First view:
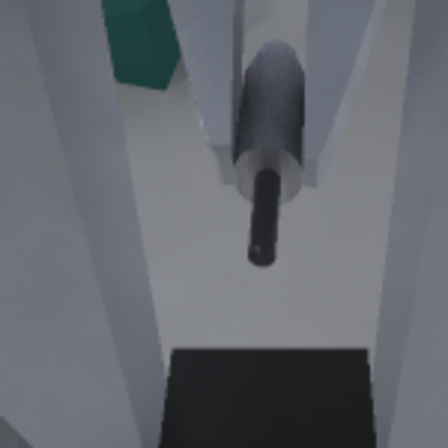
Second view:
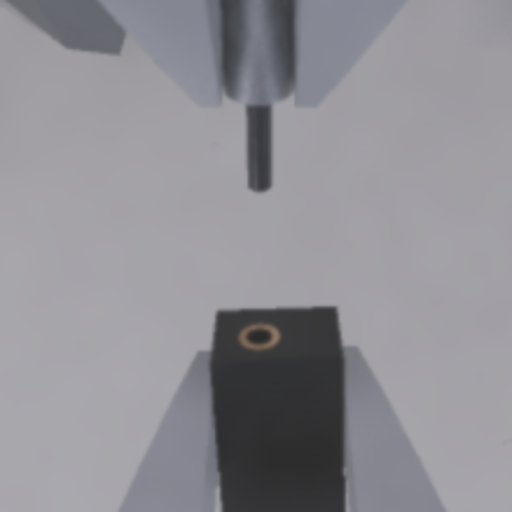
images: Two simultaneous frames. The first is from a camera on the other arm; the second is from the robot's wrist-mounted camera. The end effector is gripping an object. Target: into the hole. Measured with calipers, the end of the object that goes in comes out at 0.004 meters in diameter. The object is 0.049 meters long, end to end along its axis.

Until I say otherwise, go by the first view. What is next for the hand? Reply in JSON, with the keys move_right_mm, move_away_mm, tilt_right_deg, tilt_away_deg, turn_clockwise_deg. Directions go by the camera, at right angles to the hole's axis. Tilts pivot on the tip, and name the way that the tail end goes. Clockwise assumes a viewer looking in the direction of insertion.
{"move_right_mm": -1.4, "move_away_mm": -0.2, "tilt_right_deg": -2, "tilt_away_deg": 9, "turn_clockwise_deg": 0}
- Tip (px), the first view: x=261, y=259
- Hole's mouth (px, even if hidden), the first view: x=245, y=387
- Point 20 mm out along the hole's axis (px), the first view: x=250, y=292
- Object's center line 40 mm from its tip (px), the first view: x=274, y=91
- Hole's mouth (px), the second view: x=259, y=336
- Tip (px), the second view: x=259, y=188
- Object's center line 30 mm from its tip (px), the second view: x=257, y=13
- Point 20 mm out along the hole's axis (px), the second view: x=254, y=235
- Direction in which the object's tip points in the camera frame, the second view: [0.00, 0.88, 0.48]
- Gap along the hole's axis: 28 mm
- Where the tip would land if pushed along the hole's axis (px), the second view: x=267, y=335
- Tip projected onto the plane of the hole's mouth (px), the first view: x=257, y=389

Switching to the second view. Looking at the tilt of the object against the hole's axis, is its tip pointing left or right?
Left

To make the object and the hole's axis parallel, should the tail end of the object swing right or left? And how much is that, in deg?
Left, 2°
